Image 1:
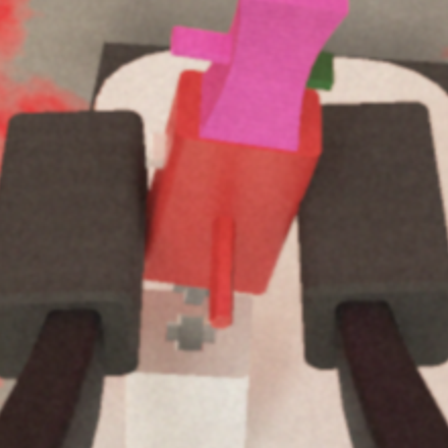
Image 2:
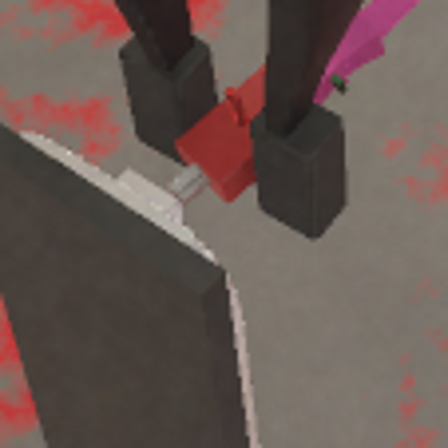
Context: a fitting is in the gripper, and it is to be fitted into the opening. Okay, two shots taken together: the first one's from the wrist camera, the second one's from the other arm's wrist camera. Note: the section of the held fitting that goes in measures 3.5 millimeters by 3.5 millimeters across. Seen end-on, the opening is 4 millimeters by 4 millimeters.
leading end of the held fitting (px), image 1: (193, 287)
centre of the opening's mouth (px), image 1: (190, 332)
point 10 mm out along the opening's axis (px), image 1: (193, 240)
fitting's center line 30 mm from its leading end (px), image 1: (270, 47)
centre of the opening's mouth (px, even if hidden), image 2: (157, 206)
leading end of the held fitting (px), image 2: (176, 196)
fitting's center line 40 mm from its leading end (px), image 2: (379, 17)
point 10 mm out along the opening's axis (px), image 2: (204, 163)
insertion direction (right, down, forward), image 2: [-0.62, 0.63, -0.47]
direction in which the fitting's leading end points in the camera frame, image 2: [-0.73, 0.66, -0.20]
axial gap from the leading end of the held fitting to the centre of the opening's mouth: 4 mm
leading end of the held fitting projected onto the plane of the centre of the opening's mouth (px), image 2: (158, 212)
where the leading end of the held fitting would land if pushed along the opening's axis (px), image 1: (192, 321)
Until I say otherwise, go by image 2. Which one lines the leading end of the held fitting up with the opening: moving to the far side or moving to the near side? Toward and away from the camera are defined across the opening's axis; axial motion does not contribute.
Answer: near side
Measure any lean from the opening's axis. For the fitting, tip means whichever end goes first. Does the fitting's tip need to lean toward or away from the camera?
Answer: It needs to lean toward the camera.
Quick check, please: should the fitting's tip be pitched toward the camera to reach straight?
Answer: Yes
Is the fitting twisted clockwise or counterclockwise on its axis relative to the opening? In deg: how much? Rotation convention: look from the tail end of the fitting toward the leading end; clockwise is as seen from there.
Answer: counterclockwise, 3°
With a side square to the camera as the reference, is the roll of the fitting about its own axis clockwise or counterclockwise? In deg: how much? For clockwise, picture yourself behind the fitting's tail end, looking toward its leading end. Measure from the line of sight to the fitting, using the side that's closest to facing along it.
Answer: Hard to tell from this view: probably between 66° clockwise and 8° counterclockwise. I'd look again from closer, or from another side.
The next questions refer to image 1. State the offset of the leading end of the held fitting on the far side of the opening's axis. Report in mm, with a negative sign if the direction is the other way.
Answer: 1
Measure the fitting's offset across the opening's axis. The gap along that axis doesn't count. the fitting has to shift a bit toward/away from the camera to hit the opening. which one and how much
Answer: toward, 1 mm
